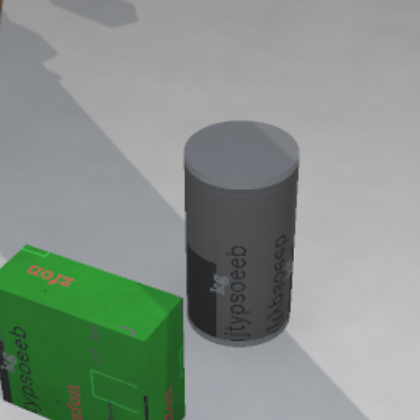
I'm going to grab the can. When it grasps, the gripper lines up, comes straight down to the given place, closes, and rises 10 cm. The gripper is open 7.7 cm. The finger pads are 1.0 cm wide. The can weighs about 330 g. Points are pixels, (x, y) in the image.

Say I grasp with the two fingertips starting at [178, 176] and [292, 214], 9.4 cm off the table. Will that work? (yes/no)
yes
